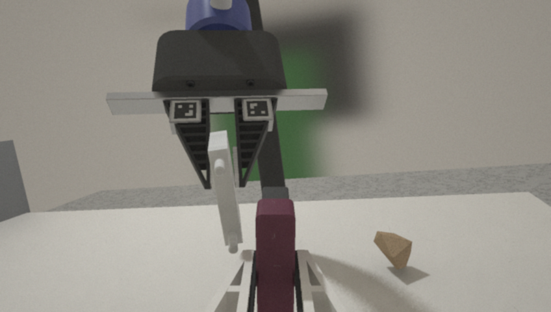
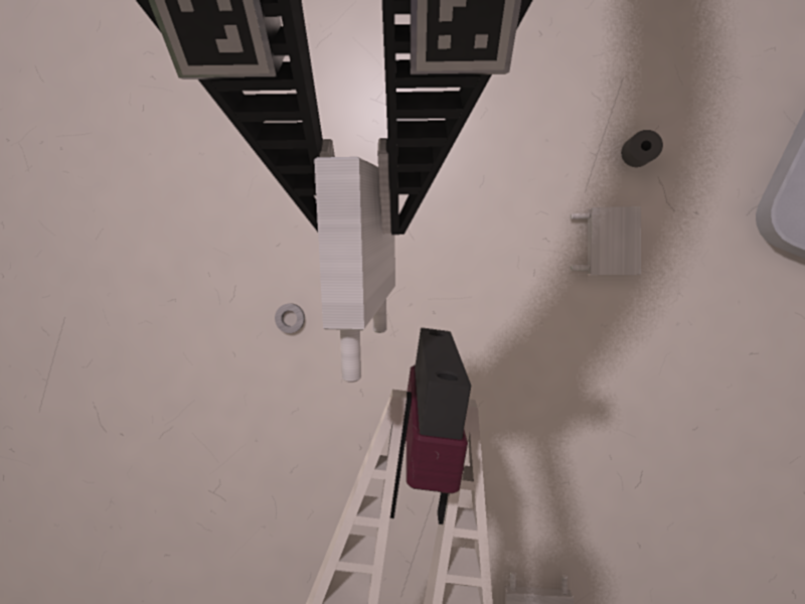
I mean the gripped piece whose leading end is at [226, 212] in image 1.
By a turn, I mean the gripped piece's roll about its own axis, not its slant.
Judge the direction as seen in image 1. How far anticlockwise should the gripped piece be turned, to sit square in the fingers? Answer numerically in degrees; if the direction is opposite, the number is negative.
-6
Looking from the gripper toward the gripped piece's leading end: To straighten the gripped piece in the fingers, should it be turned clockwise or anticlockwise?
anticlockwise
